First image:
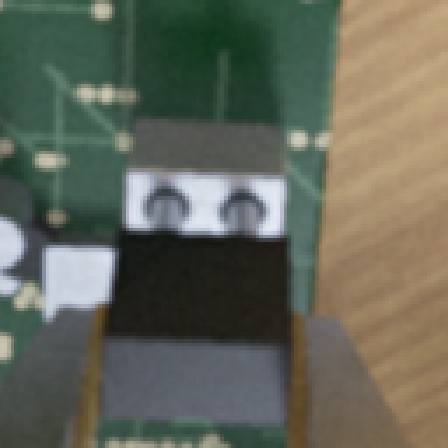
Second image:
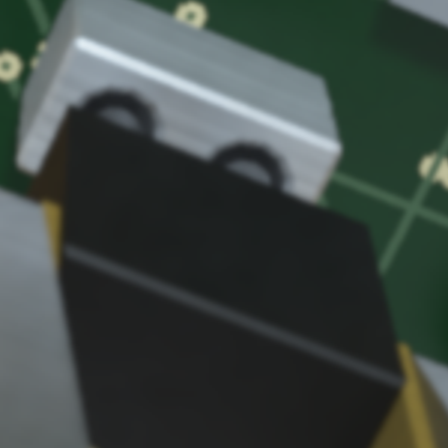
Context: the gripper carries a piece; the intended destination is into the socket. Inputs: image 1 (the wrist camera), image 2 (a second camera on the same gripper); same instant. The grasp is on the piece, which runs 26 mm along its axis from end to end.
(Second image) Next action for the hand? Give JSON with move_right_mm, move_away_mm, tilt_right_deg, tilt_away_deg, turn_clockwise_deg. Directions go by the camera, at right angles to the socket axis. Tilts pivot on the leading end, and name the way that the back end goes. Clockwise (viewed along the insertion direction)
{"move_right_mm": 0.1, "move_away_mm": 0.0, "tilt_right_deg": 0, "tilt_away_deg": 0, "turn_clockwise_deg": 0}
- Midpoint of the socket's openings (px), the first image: [205, 210]
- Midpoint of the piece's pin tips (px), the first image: [205, 210]
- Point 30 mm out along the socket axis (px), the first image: [192, 413]
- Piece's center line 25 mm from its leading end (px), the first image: [195, 373]
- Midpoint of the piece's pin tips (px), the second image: [178, 160]
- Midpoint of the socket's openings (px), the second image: [179, 159]
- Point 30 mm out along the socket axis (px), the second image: [201, 434]
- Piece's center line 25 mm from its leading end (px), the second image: [194, 383]
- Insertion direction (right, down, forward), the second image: [-0.01, -0.31, 0.95]
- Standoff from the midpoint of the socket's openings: 0.2 mm
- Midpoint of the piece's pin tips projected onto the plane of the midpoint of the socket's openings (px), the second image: [178, 159]
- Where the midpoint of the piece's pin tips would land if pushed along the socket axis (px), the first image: [205, 209]
